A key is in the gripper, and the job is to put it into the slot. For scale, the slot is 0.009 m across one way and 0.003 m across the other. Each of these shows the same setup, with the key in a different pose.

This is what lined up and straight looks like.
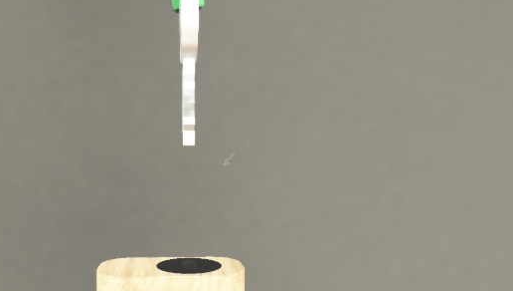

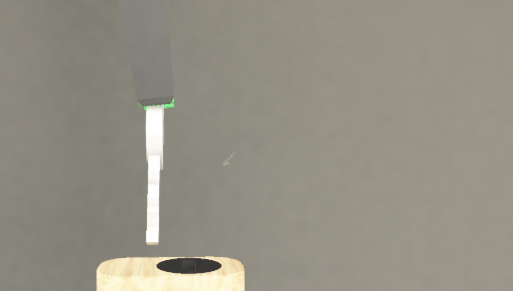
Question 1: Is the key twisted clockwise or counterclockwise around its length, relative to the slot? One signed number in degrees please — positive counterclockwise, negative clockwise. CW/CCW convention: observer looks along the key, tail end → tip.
0.0

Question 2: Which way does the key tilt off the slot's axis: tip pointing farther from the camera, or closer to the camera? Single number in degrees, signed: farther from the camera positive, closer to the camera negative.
-25.4

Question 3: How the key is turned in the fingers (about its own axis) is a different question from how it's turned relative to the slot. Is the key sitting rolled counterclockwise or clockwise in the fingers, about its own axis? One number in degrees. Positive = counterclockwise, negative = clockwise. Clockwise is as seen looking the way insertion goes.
-0.2

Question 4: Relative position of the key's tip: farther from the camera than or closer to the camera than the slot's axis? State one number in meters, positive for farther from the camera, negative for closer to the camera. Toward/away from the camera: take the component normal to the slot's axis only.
-0.0024
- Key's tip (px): (152, 243)
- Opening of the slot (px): (188, 265)
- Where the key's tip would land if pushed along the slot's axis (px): (152, 268)

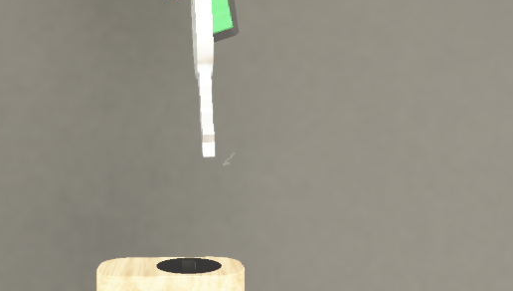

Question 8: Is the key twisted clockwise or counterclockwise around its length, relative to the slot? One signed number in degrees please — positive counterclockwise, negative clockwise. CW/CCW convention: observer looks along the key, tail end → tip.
-0.6

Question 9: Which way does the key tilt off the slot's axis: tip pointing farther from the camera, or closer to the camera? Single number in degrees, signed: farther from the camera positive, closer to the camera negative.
-7.4

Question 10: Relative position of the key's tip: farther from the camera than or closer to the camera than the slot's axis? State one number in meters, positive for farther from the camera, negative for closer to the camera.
0.0002
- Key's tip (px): (208, 156)
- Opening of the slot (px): (188, 265)
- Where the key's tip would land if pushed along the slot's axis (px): (209, 265)

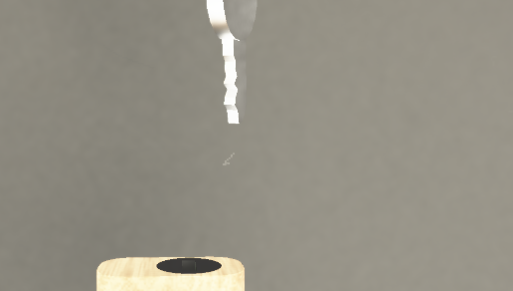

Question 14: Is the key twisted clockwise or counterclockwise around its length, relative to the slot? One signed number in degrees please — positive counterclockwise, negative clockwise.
-26.3

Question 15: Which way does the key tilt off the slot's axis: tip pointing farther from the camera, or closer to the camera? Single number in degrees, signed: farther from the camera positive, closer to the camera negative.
11.7

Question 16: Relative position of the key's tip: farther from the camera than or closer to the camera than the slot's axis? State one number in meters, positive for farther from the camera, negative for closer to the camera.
0.0010
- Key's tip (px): (235, 122)
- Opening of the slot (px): (188, 265)
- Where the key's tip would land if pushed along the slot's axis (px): (236, 264)

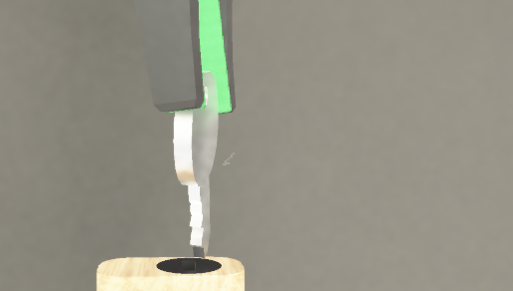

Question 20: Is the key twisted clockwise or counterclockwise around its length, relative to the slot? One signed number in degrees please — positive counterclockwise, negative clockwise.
-17.5

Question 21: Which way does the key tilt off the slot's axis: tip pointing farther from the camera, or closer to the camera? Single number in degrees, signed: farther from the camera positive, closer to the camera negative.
19.8

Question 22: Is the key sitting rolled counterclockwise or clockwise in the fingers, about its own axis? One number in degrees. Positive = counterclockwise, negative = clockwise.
0.7

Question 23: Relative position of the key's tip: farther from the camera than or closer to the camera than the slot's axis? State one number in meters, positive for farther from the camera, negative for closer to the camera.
0.0002
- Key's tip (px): (200, 254)
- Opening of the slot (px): (188, 265)
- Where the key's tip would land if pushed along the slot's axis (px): (200, 265)

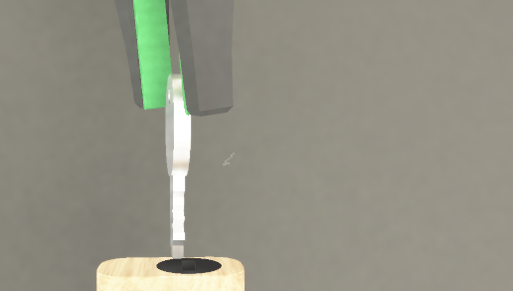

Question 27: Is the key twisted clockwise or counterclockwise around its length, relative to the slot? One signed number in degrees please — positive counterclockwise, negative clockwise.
4.9

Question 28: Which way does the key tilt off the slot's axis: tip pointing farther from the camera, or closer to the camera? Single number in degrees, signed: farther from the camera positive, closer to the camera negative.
0.0

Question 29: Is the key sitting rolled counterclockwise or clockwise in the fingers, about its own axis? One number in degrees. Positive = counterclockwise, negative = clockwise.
-21.0

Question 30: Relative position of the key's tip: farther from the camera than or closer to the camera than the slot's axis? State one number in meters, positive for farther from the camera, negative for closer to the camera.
0.0025
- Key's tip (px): (177, 257)
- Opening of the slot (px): (188, 265)
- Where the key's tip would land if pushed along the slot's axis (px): (177, 262)

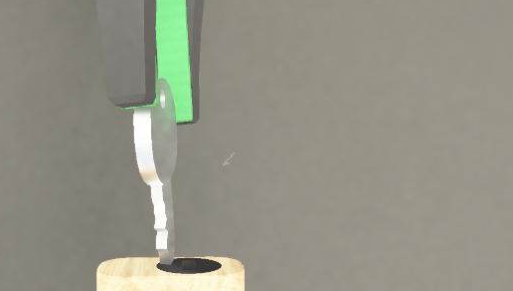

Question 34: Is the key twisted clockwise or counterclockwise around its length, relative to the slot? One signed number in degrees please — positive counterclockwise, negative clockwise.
-13.5

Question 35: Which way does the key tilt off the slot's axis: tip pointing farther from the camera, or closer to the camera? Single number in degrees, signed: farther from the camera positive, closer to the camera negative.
7.3

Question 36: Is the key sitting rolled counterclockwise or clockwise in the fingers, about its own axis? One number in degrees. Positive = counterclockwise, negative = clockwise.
5.7

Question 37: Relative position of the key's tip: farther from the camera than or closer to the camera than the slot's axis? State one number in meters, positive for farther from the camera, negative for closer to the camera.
0.0017
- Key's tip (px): (166, 262)
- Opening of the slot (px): (188, 265)
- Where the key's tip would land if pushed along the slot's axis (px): (166, 263)

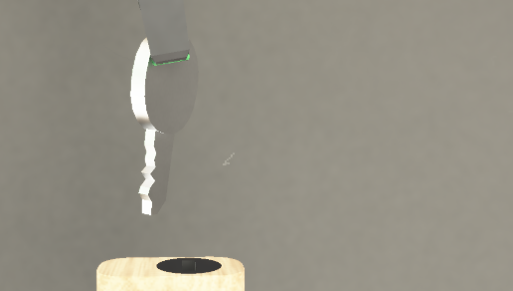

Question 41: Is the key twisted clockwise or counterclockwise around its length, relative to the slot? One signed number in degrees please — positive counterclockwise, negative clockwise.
-30.7

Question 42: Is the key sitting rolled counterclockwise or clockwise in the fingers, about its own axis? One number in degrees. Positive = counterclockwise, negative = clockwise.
-30.7

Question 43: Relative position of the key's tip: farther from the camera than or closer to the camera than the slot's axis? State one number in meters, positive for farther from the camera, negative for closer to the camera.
0.0020
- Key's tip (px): (149, 213)
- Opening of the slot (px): (188, 265)
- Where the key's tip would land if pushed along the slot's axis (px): (149, 263)
